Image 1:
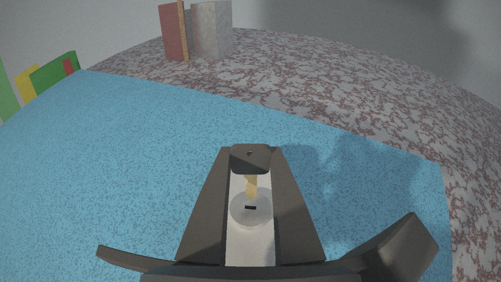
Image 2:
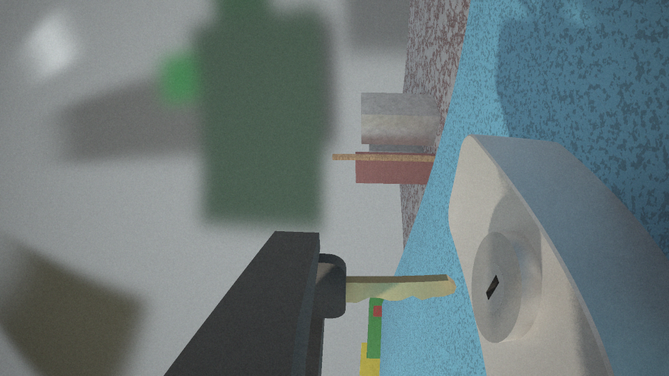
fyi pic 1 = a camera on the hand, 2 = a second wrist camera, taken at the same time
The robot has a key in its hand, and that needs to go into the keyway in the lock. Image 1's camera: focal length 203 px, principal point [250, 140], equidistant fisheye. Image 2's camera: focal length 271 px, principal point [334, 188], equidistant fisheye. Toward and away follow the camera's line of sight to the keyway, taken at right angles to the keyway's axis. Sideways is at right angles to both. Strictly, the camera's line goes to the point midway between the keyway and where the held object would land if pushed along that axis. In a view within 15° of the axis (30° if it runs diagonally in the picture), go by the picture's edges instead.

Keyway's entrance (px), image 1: [250, 207]
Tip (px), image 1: [250, 197]
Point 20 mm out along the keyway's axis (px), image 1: [250, 192]
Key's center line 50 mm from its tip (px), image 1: [250, 147]
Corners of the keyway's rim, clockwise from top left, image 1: [245, 205], [256, 206], [255, 209], [244, 208]
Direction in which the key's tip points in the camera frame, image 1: [0.00, 0.73, 0.69]
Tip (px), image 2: [454, 286]
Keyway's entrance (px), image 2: [492, 287]
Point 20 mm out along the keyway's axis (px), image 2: [425, 291]
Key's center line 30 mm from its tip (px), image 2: [343, 289]
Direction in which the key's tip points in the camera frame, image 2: [1.00, 0.01, -0.07]
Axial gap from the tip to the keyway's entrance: 11.5 mm
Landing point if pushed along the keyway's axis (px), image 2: [491, 284]
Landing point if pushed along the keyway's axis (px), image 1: [250, 206]
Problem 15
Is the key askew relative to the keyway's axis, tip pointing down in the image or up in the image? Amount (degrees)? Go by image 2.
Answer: Up, 1 degree
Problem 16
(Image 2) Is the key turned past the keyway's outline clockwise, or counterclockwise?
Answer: counterclockwise
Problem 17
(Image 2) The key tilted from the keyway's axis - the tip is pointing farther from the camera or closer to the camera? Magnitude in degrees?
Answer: Farther, 2 degrees
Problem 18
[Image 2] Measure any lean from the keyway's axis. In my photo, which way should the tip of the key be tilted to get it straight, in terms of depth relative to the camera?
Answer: Toward the camera
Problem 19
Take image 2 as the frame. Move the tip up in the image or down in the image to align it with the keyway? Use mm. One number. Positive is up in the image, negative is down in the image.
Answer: -1.0
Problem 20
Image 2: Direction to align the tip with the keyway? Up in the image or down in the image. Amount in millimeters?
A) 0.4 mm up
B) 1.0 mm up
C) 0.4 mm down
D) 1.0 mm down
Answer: D
